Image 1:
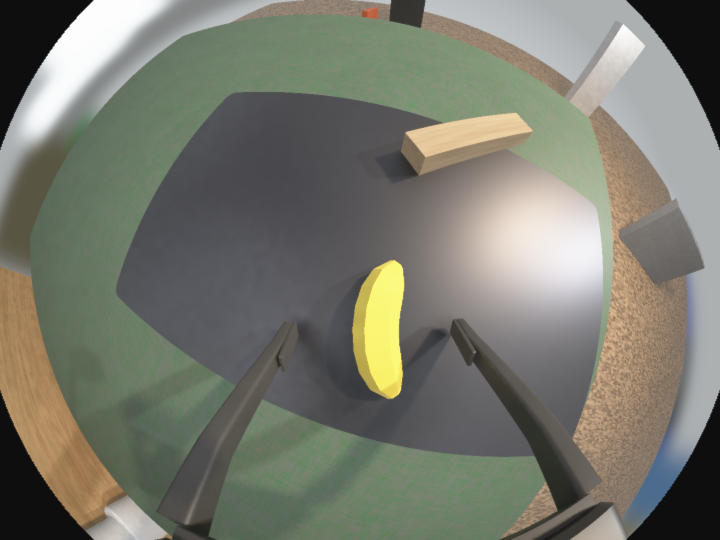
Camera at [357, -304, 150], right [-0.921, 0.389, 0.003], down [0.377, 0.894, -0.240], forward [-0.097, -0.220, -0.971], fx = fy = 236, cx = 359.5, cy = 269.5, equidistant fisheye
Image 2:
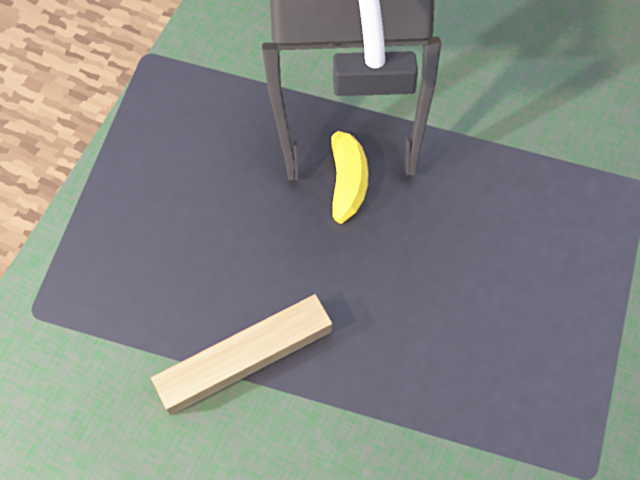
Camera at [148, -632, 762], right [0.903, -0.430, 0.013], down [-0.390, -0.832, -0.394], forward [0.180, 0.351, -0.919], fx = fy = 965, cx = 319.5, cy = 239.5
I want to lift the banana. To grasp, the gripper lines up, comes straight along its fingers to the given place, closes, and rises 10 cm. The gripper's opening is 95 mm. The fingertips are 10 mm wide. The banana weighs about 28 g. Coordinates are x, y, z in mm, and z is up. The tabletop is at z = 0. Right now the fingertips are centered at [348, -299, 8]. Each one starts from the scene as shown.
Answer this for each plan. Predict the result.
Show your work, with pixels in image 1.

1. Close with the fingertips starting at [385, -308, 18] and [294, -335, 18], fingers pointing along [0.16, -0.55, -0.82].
Open fingertips: [309, 340] and [433, 238]
Their height above the table: 18 mm
Way in: clear.
The fingers overlap it by 10 mm from their tips.
They meet a corner or a slope.
That's too steep for friction to hold.
Answer: It slips out of the fingers as they lift.

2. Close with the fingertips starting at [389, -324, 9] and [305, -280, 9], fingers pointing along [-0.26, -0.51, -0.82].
Open fingertips: [297, 316] and [451, 326]
Their height above the table: 9 mm
Way in: clear.
The fingers overlap it by 21 mm from their tips.
Width at the pads: 26 mm
Once gripped, the pads press on it head-on.
Weight: about 28 g
Center of mass: [380, 329]
The pads can hold that.
Answer: It's held firmly, and lifts cleanly.

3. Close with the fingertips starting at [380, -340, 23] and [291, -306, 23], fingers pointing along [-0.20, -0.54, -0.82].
Open fingertips: [296, 282] and [461, 276]
Their height above the table: 23 mm
Way in: clear.
The fingers overlap it by 2 mm from their tips.
They meet a corner or a slope.
That's too steep for friction to hold.
Answer: It slips out of the fingers as they lift.

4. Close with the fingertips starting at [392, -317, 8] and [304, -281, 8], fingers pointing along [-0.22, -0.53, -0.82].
Open fingertips: [297, 328] and [450, 325]
Their height above the table: 8 mm
Way in: clear.
The fingers overlap it by 22 mm from their tips.
Width at the pads: 26 mm
Once gripped, the pads press on it head-on.
Weight: about 28 g
Center of mass: [380, 329]
The pads can hold that.
Answer: It's held firmly, and lifts cleanly.

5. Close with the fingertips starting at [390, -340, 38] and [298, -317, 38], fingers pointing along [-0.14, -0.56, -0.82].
Open fingertips: [270, 284] and [453, 257]
Their height above the table: 38 mm
Way in: clear.
Between the pads: nothing. They close 21 mm to the side of it.
Answer: The fingers miss it, and close on air.

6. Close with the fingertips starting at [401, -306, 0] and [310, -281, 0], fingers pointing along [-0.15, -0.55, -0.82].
Open fingertips: [294, 349] and [440, 329]
Their height above the table: 0 mm
Way in: a finger hits the table at [450, 336].
Answer: A finger hits the table on the way in.

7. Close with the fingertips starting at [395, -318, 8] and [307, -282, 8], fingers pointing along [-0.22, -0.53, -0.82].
Open fingertips: [292, 329] and [446, 326]
Their height above the table: 8 mm
Way in: clear.
The fingers overlap it by 22 mm from their tips.
Width at the pads: 26 mm
Once gripped, the pads press on it head-on.
Weight: about 28 g
Center of mass: [380, 329]
The pads can hold that.
Answer: It's held firmly, and lifts cleanly.

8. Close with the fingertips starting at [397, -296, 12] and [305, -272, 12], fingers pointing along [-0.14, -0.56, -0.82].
Open fingertips: [302, 364] and [458, 338]
Their height above the table: 12 mm
Way in: clear.
The fingers overlap it by 14 mm from their tips.
Width at the pads: 25 mm
Once gripped, the pads press on it about 5° from head-on.
Weight: about 28 g
Center of mass: [380, 329]
The pads can hold that.
Answer: It's held firmly, and lifts cleanly.
